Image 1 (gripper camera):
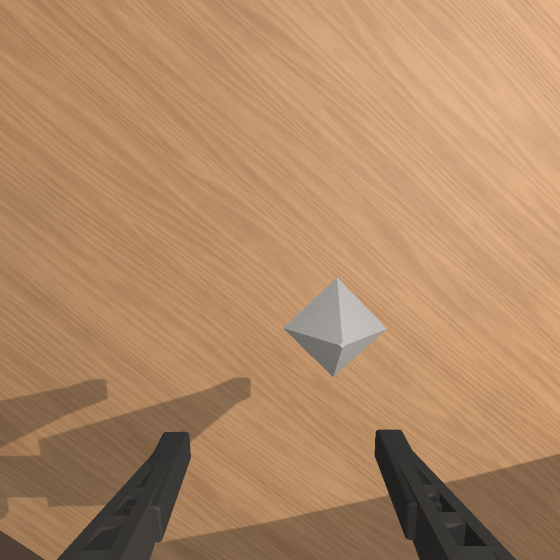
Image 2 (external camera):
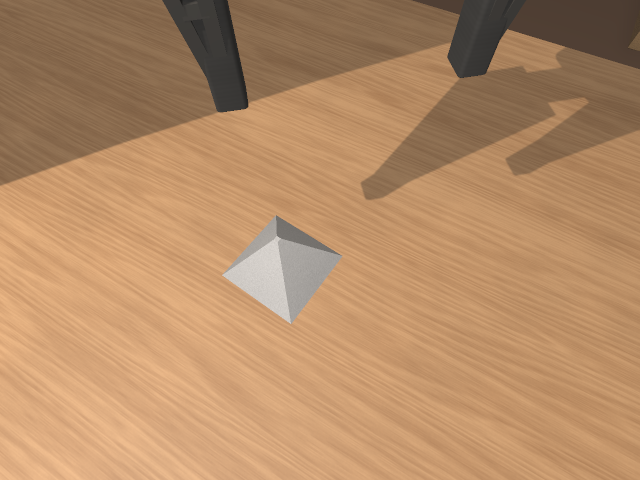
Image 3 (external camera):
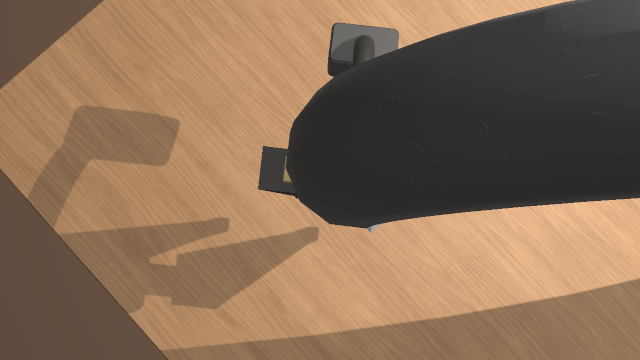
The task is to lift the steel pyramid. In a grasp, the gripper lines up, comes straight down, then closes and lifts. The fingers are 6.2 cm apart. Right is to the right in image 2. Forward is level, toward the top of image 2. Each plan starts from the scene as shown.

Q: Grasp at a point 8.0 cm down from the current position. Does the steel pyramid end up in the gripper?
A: No.

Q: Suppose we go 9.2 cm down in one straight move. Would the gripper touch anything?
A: Yes.

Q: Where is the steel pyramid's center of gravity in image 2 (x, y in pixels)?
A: [281, 259]

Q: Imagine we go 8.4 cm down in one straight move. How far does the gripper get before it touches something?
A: About 7.3 cm
